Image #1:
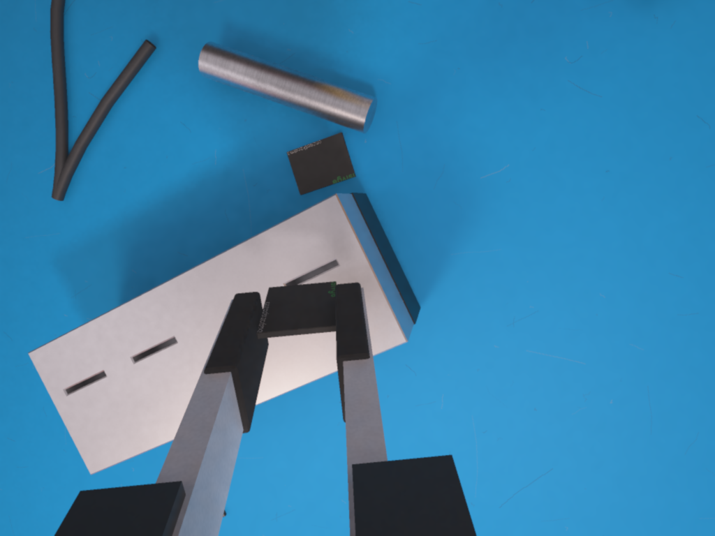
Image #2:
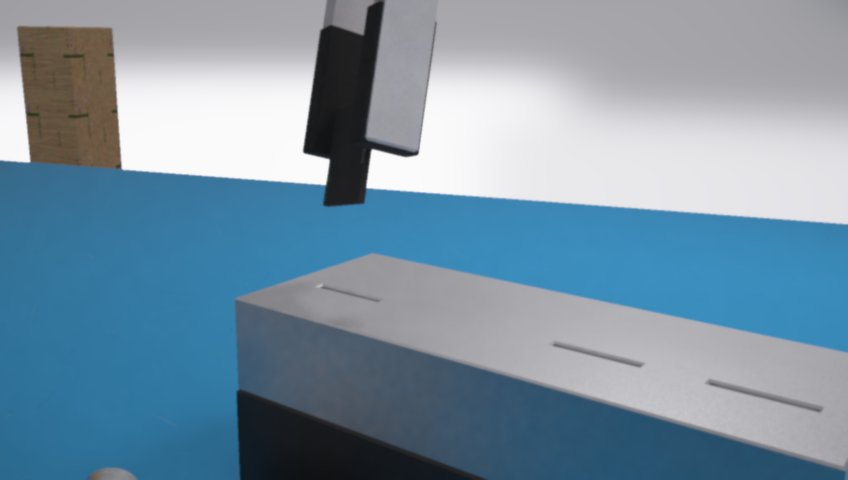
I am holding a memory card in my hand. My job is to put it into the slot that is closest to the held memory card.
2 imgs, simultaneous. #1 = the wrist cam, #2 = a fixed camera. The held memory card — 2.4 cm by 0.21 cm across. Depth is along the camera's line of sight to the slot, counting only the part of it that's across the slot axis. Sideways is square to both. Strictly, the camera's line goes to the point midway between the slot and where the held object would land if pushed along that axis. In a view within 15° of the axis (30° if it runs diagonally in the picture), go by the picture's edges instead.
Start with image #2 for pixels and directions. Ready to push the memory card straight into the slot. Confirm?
No. Tilt the memory card's rear end 8 degrees to the left and 19 degrees toward the viewer, pivoting on its leading end. Turn it 23 degrees anticlockwise, as seen from its rear end. Move the memory card 1.8 mm to the right and 4.6 mm toward the viewer. Then slide it straight in.
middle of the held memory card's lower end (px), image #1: [302, 286]
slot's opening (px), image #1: [311, 274]
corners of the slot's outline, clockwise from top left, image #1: [284, 284], [335, 259], [338, 265], [287, 289]
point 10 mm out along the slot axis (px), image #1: [303, 278]
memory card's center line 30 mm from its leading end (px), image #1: [297, 329]
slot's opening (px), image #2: [349, 292]
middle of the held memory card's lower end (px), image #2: [342, 205]
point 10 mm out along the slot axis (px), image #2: [349, 261]
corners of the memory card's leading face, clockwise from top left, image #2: [322, 205], [358, 202], [364, 204], [328, 207]
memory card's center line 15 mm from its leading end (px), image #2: [349, 157]
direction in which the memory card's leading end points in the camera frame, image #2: [-0.13, 0.99, -0.10]
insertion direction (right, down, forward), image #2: [-0.02, 0.97, 0.23]
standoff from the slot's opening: 27.0 mm
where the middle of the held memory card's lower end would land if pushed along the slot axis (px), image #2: [343, 288]
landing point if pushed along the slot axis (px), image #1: [322, 275]
